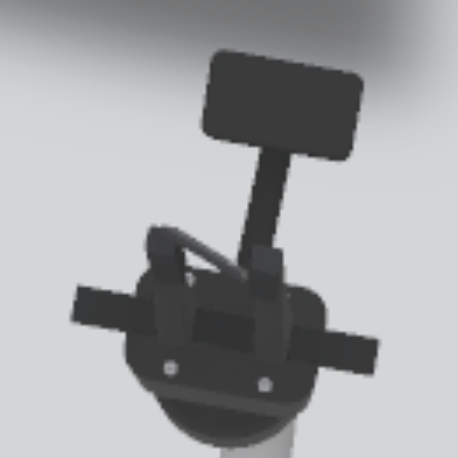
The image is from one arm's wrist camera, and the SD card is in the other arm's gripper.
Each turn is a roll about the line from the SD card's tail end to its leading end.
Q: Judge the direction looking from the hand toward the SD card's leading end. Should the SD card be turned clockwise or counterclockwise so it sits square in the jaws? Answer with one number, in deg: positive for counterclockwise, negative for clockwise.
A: -21
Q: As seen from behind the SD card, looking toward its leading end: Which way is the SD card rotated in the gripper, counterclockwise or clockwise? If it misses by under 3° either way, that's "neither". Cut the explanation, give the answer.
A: counterclockwise
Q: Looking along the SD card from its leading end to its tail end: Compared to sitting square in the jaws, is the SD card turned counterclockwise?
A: no
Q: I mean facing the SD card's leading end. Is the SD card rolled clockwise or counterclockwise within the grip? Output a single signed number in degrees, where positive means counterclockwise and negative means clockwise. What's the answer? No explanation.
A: -21
